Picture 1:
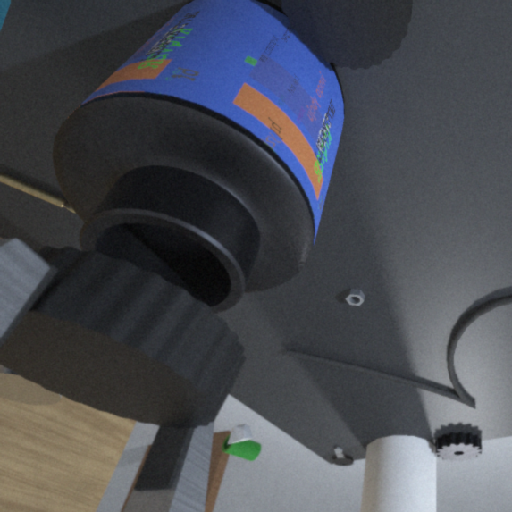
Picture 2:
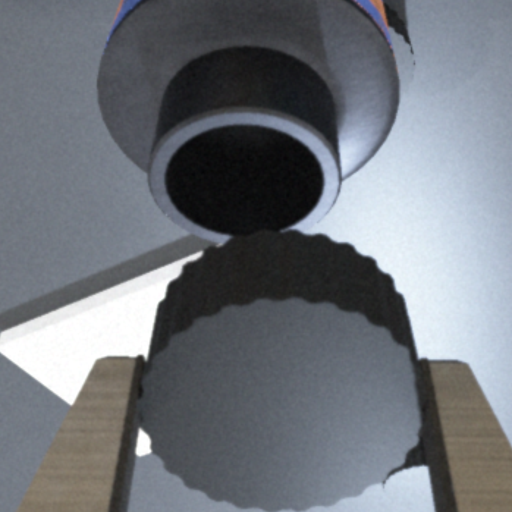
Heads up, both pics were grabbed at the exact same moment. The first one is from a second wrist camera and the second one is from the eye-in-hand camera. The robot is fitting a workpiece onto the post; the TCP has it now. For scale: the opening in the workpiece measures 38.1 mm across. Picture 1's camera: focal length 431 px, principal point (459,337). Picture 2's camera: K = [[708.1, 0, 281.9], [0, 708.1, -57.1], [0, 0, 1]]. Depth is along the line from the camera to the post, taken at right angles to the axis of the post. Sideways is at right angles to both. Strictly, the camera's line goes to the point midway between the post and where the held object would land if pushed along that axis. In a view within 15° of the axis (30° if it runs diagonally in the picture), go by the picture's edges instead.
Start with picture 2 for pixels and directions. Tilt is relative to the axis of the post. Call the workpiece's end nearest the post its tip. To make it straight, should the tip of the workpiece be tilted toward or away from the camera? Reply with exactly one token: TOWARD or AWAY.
TOWARD

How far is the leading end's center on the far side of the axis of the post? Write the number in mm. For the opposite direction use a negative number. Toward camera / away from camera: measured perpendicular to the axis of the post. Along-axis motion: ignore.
8

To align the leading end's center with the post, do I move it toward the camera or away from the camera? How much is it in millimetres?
toward, 8 mm

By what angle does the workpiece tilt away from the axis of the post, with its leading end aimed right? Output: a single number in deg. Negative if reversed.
0.0

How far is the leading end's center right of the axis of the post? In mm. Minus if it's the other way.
7

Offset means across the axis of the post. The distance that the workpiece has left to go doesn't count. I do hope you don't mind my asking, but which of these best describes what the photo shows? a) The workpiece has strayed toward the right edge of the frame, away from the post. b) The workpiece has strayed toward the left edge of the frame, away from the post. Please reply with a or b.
a
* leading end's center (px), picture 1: (142,323)
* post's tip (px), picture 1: (166,270)
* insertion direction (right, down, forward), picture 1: [-0.04, -0.79, 0.61]
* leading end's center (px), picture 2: (281,334)
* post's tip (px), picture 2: (244,183)
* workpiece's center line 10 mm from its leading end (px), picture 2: (282,389)
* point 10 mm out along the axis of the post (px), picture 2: (242,227)
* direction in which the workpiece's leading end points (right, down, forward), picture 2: [-0.01, -0.32, 0.95]
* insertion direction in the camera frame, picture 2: [-0.01, -0.49, 0.87]
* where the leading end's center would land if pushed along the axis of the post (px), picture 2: (281,214)
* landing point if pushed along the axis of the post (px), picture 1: (182,247)

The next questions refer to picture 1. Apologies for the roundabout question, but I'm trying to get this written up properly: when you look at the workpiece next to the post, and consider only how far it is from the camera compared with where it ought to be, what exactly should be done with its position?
Move it farther from the camera

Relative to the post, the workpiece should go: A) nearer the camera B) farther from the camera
B
